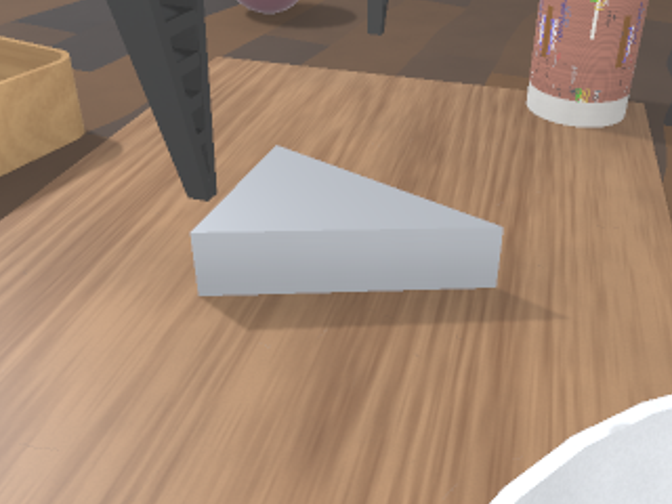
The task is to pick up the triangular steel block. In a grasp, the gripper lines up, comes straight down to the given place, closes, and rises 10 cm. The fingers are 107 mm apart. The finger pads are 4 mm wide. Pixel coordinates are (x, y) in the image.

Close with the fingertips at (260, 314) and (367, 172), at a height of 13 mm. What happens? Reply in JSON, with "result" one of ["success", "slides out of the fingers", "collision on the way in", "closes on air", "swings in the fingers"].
{"result": "success"}
